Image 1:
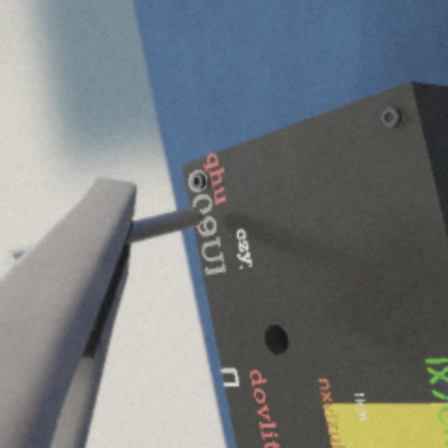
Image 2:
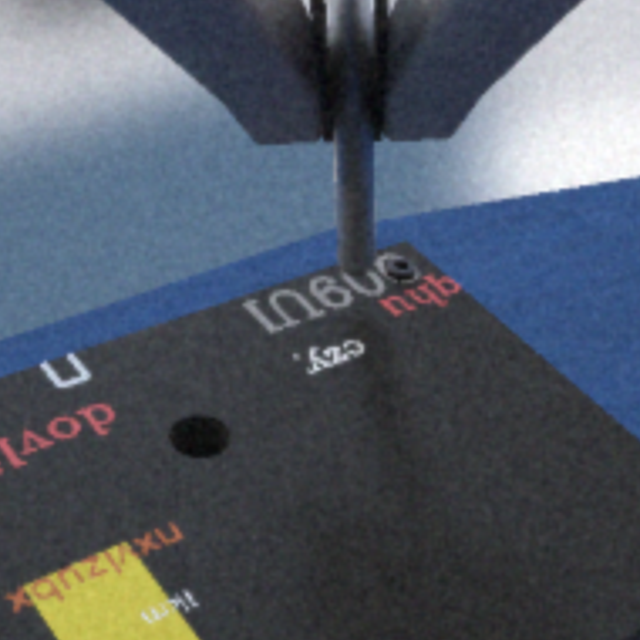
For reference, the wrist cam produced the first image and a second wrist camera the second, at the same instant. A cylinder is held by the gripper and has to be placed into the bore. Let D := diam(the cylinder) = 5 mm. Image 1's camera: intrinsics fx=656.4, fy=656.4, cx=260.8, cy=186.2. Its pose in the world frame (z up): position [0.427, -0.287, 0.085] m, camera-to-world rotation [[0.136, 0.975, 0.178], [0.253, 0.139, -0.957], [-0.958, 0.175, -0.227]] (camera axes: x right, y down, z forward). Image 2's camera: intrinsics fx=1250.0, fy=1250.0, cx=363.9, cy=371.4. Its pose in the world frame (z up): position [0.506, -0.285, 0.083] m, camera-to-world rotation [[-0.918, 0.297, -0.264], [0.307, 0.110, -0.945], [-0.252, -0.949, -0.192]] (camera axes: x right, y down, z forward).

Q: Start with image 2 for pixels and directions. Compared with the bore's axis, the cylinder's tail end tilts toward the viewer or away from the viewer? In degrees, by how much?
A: Away, 2.6°
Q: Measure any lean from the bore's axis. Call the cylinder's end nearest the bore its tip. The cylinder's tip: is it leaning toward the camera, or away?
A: toward
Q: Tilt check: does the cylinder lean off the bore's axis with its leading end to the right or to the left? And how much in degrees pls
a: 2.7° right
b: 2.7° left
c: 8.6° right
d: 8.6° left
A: c
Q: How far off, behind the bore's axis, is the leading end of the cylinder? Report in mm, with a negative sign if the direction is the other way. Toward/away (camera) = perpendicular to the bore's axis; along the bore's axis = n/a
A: 30
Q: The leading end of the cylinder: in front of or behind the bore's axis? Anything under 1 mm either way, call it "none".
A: Behind
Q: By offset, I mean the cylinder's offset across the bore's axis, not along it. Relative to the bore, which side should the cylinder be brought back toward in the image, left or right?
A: Left
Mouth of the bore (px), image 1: [276, 339]
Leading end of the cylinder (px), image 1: [199, 215]
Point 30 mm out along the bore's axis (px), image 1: [178, 376]
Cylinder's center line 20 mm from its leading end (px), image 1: [128, 233]
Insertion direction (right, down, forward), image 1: [0.65, -0.05, 0.76]
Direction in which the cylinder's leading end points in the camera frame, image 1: [0.71, -0.17, 0.68]
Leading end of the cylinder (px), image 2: [356, 273]
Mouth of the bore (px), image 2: [200, 436]
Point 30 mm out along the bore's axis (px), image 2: [213, 217]
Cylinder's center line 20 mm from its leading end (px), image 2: [353, 135]
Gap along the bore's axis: 3 mm
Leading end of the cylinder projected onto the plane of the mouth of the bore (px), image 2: [353, 292]
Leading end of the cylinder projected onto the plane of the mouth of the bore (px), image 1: [208, 214]
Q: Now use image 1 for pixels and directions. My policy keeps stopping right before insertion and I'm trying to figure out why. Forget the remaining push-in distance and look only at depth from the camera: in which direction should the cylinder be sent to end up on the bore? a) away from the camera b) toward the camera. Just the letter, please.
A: b
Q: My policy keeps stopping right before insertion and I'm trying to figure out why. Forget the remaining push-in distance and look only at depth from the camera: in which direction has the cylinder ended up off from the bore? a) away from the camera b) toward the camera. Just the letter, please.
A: a
